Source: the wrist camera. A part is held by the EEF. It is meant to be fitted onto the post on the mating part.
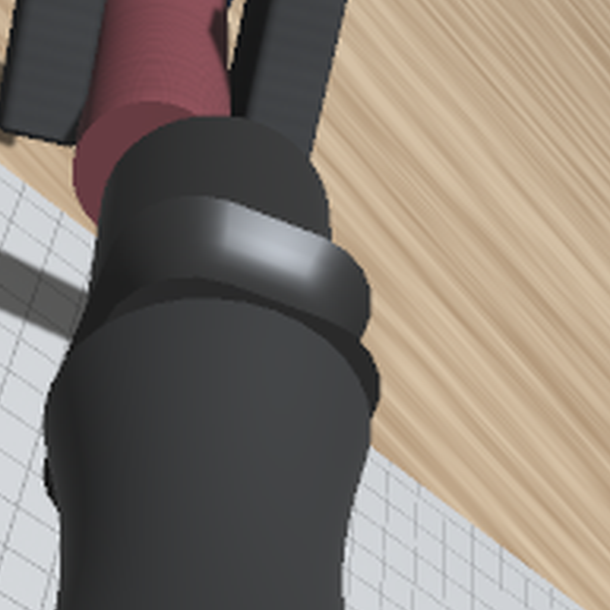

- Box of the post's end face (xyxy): [72, 101, 231, 248]
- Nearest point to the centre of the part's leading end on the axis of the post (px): (148, 240)

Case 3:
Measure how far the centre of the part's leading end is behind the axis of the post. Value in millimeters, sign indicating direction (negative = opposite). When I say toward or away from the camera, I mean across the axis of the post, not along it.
-2

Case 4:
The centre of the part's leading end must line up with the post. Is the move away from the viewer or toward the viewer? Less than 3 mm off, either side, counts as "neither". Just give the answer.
neither
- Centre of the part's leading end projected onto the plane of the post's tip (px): (214, 157)

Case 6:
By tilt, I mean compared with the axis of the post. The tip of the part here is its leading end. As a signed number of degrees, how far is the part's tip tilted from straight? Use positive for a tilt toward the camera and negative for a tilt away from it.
+2°

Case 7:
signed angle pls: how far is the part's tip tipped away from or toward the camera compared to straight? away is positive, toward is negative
-2°
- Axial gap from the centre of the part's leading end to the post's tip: 11 mm
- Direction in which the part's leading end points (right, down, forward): [0.02, -0.69, 0.72]

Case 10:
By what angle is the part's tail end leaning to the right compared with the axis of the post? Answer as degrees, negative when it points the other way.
-1
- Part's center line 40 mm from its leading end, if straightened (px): (216, 534)
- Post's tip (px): (152, 177)
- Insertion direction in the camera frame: [0.00, -0.67, 0.74]
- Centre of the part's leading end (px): (214, 219)

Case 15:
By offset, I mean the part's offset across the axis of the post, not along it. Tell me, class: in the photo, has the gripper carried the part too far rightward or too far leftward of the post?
It has carried it too far rightward.

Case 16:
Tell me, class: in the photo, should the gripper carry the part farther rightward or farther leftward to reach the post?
It should carry it farther leftward.
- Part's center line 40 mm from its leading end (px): (202, 551)
